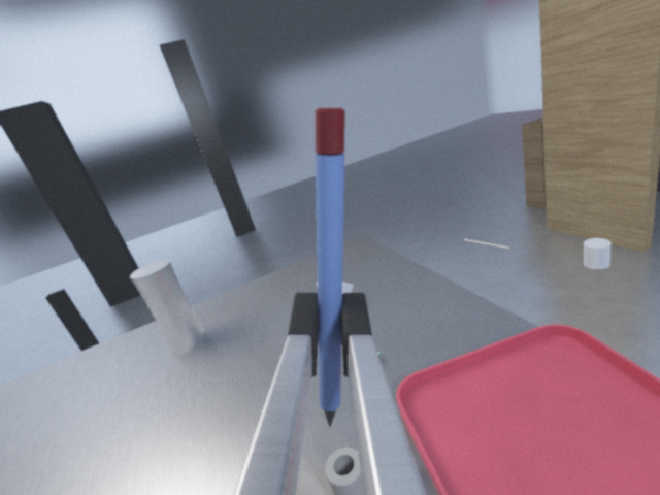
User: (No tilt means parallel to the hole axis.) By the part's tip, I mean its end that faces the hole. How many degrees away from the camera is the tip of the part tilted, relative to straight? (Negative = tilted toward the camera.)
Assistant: 6°

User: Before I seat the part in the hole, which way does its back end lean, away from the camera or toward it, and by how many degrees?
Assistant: Toward the camera, by 6 degrees.

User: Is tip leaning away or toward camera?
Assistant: away

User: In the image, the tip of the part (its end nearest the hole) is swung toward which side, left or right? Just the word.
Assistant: left
